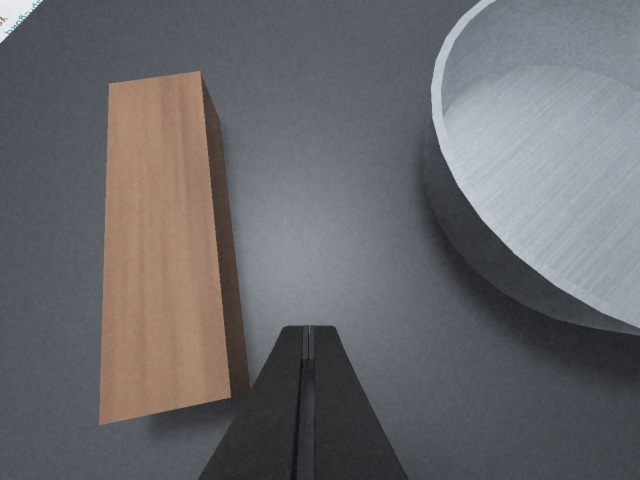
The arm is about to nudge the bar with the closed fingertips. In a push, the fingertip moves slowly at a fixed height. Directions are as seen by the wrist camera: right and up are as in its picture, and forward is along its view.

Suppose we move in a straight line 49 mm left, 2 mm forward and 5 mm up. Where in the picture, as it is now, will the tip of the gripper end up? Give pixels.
(173, 313)

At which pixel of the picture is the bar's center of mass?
(176, 229)

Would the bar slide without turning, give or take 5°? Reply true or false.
false
